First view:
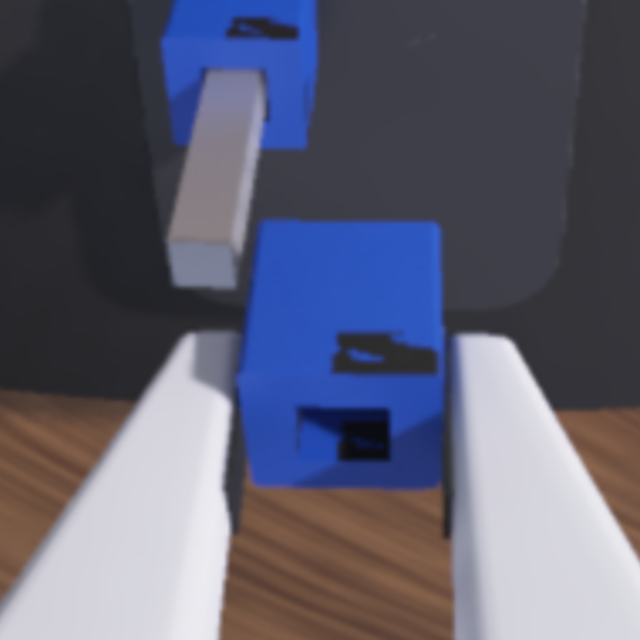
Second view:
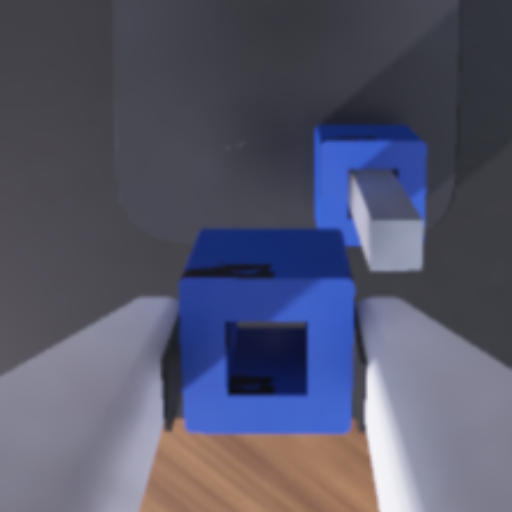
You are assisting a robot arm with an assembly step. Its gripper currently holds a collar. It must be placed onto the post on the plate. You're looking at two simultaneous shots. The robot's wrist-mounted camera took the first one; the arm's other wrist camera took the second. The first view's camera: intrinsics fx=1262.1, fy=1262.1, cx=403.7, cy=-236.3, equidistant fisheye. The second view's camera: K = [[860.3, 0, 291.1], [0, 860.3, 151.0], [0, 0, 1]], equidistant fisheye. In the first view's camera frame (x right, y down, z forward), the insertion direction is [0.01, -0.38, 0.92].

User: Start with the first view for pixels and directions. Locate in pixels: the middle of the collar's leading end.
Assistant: [350, 282]

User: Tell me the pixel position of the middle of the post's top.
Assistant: [201, 265]

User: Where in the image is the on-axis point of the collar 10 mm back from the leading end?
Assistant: [346, 357]

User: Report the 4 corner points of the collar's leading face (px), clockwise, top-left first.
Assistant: [257, 218], [439, 220], [436, 338], [268, 336]

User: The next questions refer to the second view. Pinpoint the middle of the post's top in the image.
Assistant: [396, 245]

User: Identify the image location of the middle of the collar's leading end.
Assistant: [271, 295]

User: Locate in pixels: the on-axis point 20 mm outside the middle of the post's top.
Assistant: [420, 297]

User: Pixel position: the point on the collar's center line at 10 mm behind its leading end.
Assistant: [269, 325]

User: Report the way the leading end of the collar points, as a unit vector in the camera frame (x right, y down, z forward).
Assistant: [0.00, -0.17, 0.99]

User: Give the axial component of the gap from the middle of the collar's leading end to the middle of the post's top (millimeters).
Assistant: 6 mm

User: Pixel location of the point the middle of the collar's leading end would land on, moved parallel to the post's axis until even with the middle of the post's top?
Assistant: [271, 280]

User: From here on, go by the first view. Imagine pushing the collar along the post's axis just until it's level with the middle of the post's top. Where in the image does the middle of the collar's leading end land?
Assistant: [352, 239]

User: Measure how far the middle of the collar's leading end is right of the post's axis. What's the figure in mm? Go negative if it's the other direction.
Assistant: 15

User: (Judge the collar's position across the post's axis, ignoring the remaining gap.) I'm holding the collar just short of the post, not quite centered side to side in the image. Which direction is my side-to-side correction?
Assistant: Leftward.

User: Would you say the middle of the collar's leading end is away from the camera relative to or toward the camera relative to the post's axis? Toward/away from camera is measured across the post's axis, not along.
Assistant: toward

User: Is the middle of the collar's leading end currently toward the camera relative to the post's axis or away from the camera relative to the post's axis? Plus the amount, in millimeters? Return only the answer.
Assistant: toward, 7 mm
